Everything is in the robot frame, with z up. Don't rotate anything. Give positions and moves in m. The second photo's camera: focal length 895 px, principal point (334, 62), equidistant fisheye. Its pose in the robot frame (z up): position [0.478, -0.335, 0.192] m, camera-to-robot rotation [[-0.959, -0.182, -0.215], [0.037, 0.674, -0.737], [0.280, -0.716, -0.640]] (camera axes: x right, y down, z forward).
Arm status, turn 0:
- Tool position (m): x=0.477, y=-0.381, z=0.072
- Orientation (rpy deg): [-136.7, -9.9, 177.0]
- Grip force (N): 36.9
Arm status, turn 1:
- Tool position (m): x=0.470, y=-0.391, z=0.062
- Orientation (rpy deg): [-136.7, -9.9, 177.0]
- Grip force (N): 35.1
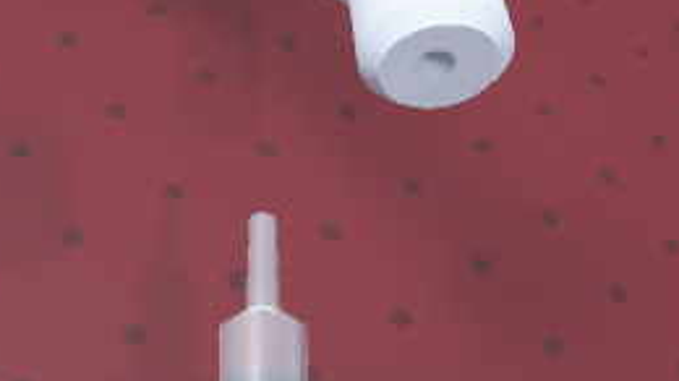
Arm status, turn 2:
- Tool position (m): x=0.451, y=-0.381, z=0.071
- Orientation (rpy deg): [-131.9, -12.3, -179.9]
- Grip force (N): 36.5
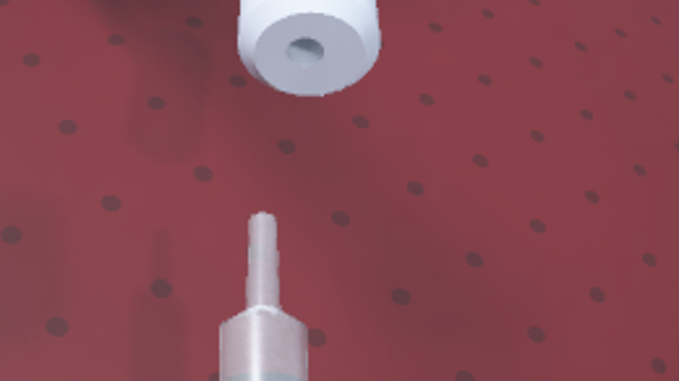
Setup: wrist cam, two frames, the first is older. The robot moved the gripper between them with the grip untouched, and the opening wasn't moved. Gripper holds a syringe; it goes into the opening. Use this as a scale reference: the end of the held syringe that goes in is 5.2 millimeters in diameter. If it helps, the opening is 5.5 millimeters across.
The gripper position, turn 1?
x=0.470, y=-0.391, z=0.062
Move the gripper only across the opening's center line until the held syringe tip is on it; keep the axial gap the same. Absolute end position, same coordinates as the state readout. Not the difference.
x=0.451, y=-0.381, z=0.098
